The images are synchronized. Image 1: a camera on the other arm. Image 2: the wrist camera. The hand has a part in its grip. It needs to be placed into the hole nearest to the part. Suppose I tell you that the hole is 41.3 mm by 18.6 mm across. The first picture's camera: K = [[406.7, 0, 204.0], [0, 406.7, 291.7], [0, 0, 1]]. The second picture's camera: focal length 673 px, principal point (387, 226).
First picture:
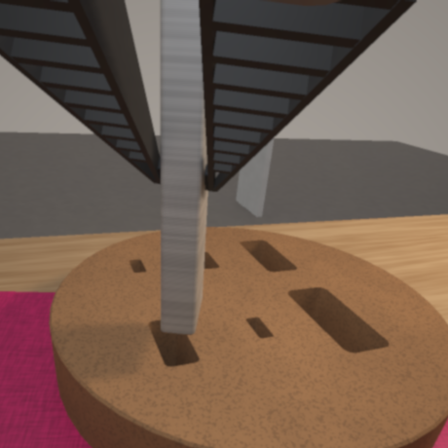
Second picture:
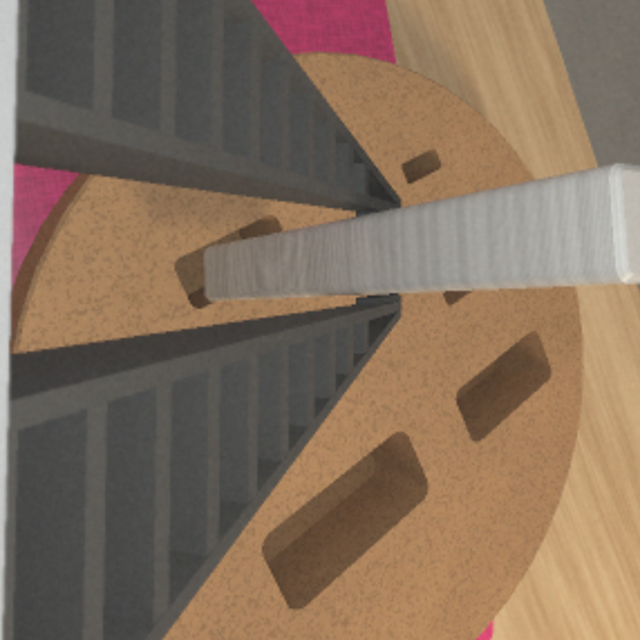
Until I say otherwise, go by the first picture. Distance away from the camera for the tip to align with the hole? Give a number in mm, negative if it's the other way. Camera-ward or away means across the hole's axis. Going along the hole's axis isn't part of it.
-0.9
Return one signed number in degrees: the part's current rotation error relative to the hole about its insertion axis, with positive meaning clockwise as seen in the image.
25
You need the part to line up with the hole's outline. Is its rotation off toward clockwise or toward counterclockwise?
It's off toward clockwise.
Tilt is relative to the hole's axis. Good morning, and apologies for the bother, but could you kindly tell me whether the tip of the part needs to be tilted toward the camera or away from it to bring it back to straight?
Away
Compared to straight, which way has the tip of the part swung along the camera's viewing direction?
Toward the camera
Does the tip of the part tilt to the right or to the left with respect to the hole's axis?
right
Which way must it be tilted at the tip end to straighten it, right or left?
left
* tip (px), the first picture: (183, 314)
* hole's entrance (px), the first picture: (172, 340)
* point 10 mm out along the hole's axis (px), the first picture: (173, 325)
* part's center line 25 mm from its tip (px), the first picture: (184, 271)
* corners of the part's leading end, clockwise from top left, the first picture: (174, 296), (200, 298), (192, 335), (162, 332)
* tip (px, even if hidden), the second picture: (261, 272)
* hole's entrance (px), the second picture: (236, 260)
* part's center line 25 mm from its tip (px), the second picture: (299, 268)
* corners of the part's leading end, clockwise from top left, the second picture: (206, 250), (310, 251), (311, 293), (206, 297)
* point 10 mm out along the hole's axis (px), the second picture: (248, 259)
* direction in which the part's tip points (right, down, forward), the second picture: [-0.60, 0.10, 0.79]
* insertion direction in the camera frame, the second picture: [-0.58, 0.07, 0.81]
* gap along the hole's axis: 16.7 mm
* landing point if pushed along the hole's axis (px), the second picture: (240, 273)
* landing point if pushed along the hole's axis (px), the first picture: (181, 339)
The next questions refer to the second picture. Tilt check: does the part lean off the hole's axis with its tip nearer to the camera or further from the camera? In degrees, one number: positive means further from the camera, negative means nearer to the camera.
-2
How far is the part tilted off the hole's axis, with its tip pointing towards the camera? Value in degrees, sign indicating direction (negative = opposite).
2
